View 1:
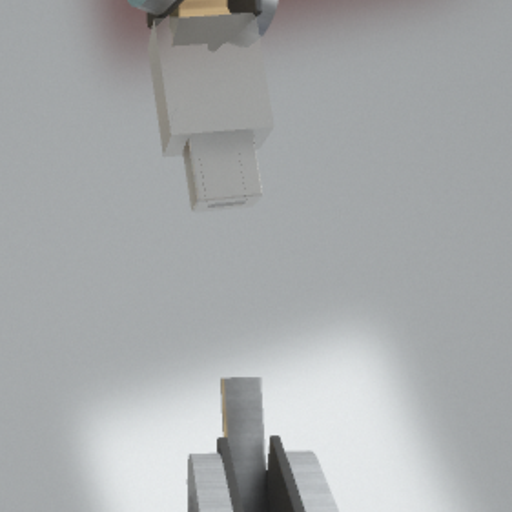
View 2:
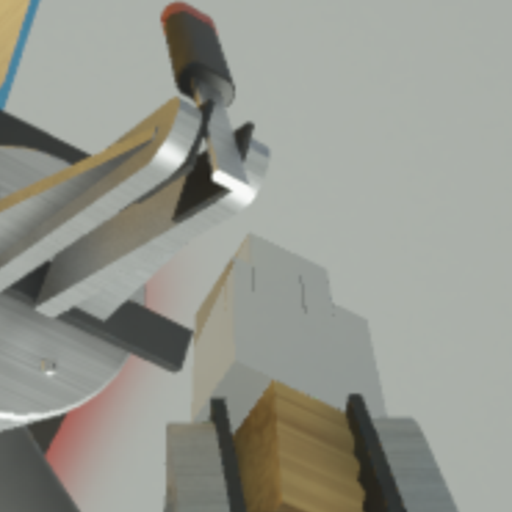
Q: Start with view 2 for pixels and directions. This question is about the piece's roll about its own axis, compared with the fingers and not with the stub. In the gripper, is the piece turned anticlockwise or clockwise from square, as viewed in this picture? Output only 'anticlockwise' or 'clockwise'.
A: clockwise
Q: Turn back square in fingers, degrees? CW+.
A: -27°
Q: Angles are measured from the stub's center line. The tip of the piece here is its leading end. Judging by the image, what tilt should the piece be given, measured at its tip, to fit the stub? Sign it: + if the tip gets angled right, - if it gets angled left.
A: -6°
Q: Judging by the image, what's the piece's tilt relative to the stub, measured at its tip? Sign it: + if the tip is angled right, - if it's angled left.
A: 6°
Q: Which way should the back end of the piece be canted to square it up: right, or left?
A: It should be canted right.
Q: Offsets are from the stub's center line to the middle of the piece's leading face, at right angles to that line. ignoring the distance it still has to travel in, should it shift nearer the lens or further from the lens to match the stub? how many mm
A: further from the lens, 2.8 mm
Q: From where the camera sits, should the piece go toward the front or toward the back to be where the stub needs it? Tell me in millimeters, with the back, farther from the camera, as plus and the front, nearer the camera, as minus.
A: +2.8 mm
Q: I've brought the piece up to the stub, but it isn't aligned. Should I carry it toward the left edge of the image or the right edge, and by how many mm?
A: The left edge, 2.9 mm
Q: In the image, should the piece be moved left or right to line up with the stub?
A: Left
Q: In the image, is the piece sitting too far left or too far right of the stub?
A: Right
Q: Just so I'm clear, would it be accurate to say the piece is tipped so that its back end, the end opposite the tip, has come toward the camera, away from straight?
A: Yes
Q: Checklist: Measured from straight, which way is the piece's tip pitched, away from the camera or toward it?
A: The tip is pitched 3° away from the camera.
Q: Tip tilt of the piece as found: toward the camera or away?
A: As found, the tip is tilted 3° away from the camera.
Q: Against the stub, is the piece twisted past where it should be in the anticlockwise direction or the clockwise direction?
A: anticlockwise
